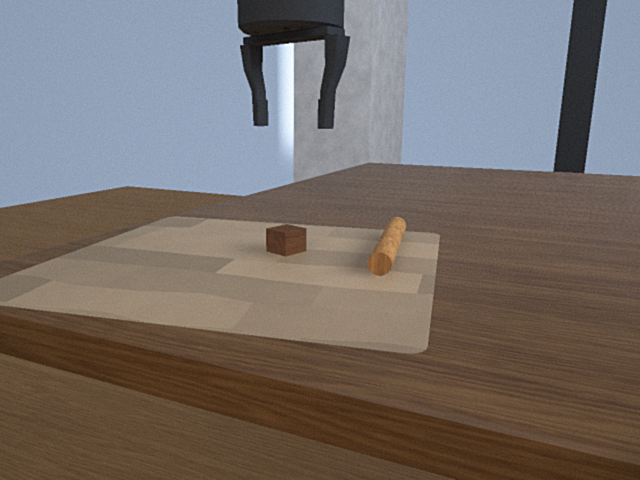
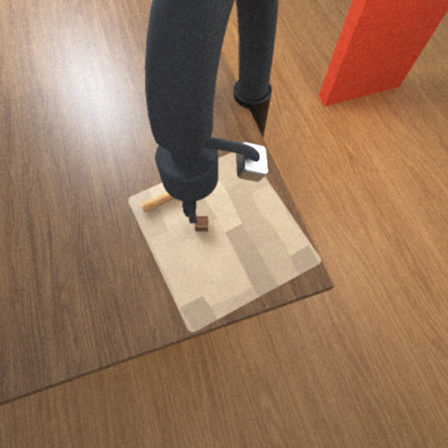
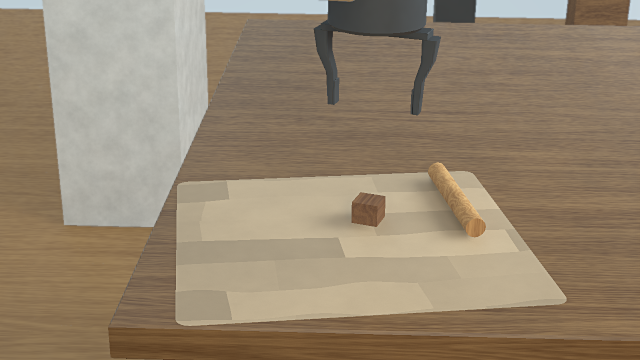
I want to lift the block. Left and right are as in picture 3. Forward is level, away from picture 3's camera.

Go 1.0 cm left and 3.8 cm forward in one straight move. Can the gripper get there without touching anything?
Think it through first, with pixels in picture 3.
Path of the gripper's tip: [373, 107] to [360, 94]
Height above the table: 10.4 cm to 10.4 cm
Nothing is in the way.
Answer: Yes
